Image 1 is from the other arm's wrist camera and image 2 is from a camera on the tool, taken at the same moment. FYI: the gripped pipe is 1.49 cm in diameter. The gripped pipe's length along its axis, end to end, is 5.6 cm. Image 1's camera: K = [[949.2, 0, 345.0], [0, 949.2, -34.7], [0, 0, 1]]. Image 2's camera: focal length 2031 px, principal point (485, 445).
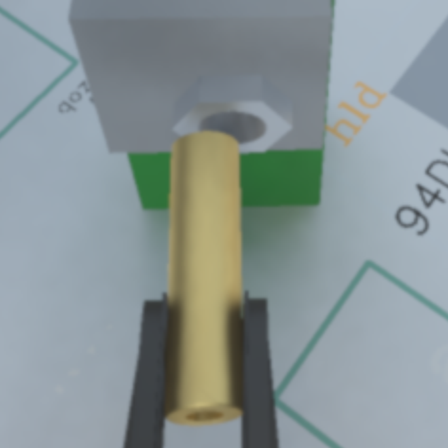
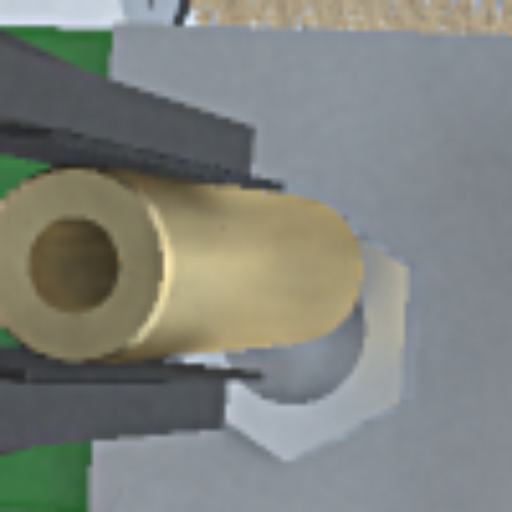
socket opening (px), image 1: (232, 128)
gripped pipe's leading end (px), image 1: (205, 147)
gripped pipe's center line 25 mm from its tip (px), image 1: (205, 255)
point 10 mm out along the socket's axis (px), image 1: (231, 168)
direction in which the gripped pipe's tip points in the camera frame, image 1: [-0.09, -0.78, 0.62]
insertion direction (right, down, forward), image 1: [-0.05, -0.78, 0.62]
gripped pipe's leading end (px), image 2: (291, 270)
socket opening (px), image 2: (292, 329)
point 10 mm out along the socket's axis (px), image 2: (262, 327)
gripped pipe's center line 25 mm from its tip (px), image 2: (210, 268)
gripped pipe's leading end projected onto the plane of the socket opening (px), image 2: (306, 272)
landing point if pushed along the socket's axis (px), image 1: (206, 126)
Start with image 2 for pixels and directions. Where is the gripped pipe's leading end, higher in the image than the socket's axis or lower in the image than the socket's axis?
higher
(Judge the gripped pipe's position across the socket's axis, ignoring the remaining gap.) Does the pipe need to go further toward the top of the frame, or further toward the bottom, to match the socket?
Further toward the bottom
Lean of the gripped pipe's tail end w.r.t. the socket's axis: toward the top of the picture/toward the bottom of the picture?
down
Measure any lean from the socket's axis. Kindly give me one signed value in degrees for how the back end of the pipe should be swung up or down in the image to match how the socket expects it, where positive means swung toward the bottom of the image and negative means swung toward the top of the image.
-2.2°
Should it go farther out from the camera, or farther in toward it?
Farther out from the camera, 0.9 mm.
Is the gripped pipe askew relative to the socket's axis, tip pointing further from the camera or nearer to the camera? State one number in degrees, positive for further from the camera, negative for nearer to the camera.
+0.4
